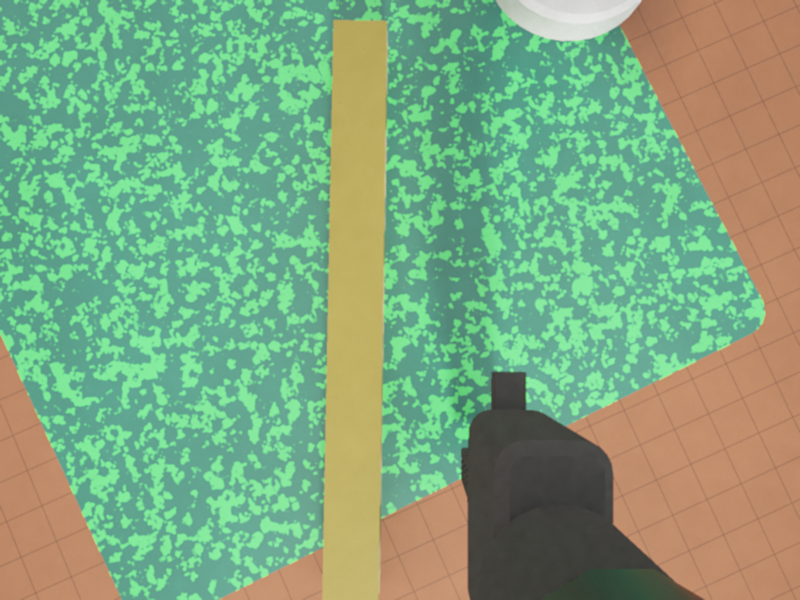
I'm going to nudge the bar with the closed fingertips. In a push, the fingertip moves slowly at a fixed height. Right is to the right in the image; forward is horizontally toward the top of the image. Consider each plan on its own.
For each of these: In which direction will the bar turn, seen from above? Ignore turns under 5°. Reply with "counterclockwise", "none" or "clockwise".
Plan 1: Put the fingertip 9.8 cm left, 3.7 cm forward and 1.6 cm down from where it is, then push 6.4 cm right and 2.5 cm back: counterclockwise
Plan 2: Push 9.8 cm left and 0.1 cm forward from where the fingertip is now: clockwise
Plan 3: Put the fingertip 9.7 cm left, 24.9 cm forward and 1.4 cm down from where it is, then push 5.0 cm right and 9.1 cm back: clockwise
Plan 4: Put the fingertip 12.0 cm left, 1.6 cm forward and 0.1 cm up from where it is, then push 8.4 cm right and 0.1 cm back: counterclockwise
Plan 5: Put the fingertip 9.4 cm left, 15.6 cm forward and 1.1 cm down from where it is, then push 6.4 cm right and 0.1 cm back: clockwise
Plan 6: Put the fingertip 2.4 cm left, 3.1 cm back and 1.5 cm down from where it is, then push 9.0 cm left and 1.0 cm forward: clockwise
